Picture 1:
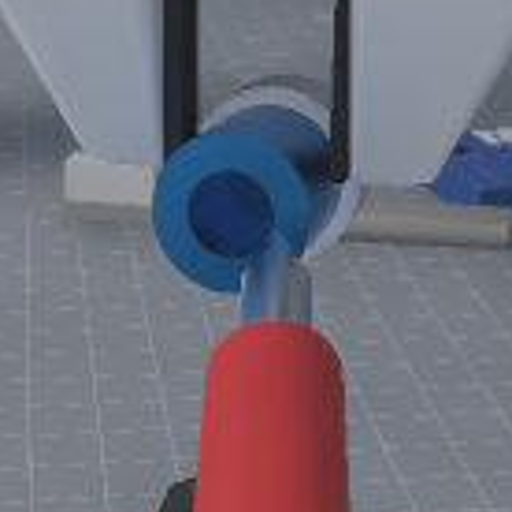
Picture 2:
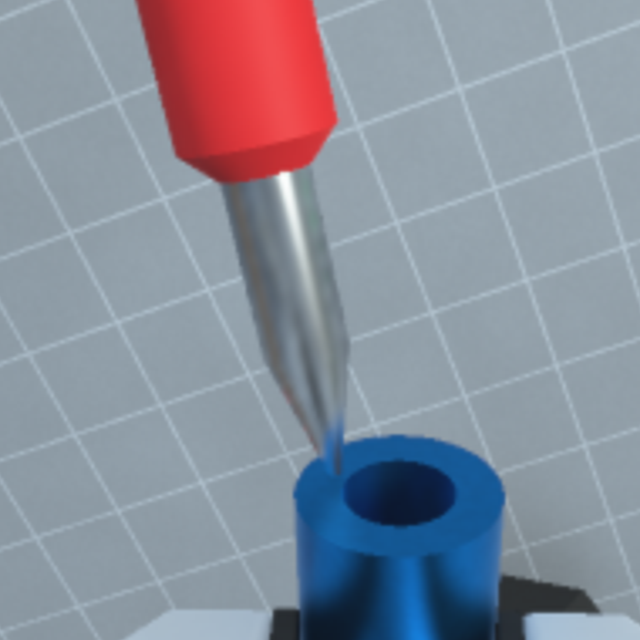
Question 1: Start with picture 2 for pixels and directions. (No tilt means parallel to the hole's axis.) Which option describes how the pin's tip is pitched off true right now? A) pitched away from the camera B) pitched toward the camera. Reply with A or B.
B
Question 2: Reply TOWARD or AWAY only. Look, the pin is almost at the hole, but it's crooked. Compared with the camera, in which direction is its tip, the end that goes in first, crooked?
TOWARD
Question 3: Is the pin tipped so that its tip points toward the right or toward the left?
Its tip points toward the right.
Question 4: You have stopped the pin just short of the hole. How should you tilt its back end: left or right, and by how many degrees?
Right, 11.7°
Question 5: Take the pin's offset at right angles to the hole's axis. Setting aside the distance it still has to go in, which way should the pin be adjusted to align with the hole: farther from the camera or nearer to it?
Nearer
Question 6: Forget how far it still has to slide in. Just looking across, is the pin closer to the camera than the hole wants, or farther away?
farther away
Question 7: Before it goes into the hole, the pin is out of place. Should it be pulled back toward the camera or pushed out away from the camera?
Pulled back
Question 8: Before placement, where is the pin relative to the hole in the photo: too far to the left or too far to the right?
It's too far to the left.
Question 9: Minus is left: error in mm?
-4.2 mm
